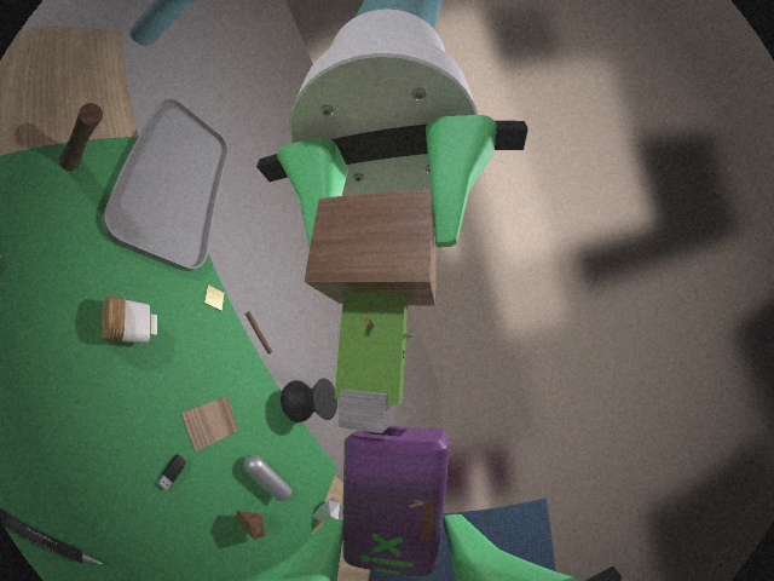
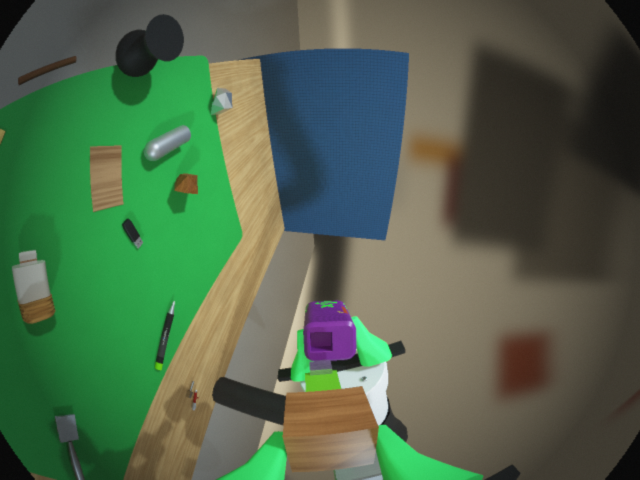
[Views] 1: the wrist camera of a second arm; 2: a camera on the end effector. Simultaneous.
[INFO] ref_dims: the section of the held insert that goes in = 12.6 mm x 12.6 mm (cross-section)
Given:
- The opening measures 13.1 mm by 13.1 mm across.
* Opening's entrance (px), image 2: x=321, y=342
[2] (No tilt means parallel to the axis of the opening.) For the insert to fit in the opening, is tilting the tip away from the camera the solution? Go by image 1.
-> No
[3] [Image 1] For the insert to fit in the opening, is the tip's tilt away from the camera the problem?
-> Yes
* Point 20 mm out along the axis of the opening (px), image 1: x=386, y=374
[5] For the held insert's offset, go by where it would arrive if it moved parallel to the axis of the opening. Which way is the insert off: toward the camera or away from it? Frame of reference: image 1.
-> Toward the camera, 15.7 mm.
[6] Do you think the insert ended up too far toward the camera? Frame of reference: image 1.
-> Yes
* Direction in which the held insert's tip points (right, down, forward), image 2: [-0.07, -0.03, 1.00]
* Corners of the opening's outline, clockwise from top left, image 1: x=359, y=432, x=371, y=426, x=406, y=428, x=399, y=436
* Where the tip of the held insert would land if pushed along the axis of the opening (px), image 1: x=366, y=440
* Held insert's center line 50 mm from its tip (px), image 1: x=378, y=259
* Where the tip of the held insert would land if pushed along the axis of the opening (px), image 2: x=320, y=365
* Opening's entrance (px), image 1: x=384, y=430
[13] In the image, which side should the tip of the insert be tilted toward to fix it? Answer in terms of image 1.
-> Right
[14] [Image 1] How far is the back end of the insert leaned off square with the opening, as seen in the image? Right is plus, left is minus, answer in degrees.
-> 2°
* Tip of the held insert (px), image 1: x=366, y=426
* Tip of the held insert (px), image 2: x=320, y=368
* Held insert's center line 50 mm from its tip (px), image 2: x=328, y=427
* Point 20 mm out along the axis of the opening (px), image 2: x=322, y=358
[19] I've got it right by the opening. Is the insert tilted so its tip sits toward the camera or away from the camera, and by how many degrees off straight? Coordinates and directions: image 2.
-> Tip toward the camera, 2°
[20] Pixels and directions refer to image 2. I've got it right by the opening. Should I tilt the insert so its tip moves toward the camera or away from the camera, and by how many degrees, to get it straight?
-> Tip away from the camera, 2°
